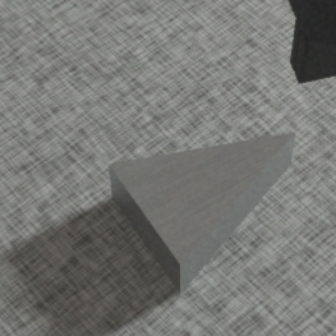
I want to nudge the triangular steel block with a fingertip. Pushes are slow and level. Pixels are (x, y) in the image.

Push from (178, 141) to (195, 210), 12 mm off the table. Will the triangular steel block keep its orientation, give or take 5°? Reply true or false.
true

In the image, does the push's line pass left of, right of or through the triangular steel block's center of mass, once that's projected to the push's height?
Through it

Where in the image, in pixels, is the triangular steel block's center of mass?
(195, 201)
